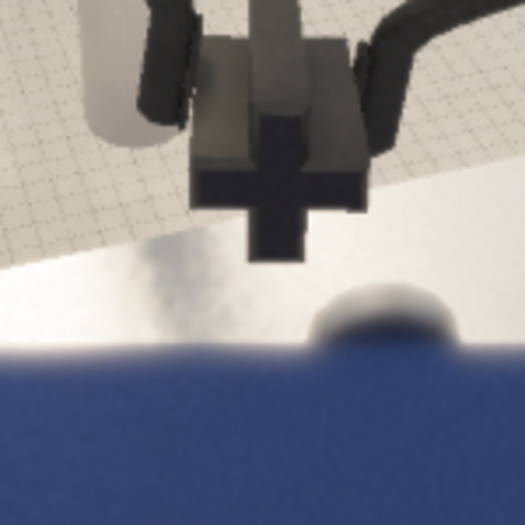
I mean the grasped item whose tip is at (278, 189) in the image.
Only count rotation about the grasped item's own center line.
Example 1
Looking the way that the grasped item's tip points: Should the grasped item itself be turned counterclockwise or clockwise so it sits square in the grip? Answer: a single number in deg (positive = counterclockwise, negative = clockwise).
9
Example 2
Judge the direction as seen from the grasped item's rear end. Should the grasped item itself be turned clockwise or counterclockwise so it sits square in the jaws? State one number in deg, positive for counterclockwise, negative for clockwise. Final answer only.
9
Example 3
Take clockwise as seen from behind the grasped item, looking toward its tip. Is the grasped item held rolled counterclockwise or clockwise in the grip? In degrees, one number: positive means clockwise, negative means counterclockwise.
9
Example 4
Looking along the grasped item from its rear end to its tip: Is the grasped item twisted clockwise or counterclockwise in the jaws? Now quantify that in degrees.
9 deg clockwise
